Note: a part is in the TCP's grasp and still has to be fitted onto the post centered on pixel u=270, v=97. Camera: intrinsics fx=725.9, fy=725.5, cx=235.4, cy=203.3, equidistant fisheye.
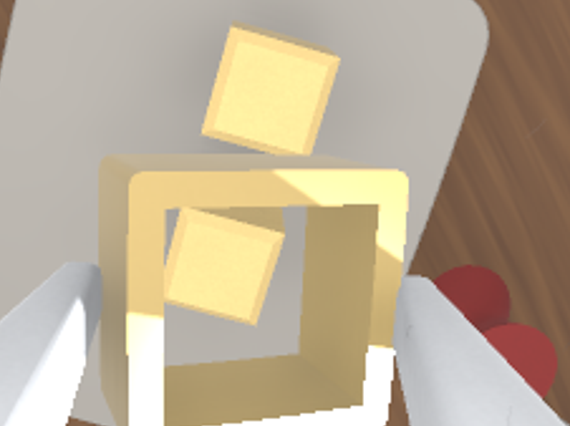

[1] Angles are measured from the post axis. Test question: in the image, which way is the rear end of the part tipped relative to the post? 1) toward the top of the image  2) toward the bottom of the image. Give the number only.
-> 1

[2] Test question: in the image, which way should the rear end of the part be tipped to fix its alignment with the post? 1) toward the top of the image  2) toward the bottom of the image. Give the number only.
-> 2

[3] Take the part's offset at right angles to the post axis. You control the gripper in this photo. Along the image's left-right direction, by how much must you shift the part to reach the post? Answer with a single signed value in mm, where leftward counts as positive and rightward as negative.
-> -7.9 mm

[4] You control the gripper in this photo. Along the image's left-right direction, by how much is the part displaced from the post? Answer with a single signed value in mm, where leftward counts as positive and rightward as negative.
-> +7.9 mm

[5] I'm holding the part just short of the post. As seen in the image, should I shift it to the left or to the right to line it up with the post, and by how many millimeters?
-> To the right, 7.9 mm

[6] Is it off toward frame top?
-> No

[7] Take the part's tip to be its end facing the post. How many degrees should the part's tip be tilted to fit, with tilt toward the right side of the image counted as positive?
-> 20.7°

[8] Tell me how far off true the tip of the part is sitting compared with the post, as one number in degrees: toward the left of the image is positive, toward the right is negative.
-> 20.7°

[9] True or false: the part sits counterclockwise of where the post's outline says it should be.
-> True.
